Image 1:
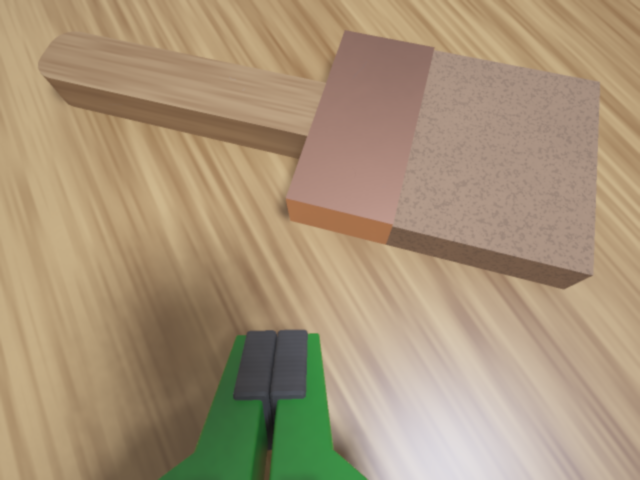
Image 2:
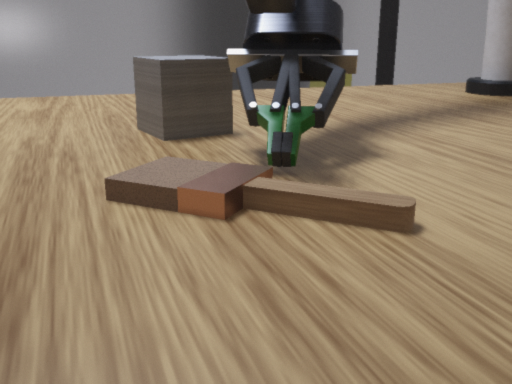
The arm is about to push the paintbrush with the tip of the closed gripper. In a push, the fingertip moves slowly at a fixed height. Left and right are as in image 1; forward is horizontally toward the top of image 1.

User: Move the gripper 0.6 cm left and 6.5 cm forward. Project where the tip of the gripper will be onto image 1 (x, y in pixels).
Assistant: (265, 111)

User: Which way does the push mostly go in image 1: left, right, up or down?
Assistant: up

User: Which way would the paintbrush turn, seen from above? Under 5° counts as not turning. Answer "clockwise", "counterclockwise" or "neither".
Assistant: clockwise

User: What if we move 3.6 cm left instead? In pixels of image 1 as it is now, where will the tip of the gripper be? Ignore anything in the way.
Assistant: (115, 357)

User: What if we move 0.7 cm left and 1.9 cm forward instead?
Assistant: (254, 274)

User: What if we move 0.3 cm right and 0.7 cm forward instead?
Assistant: (296, 325)
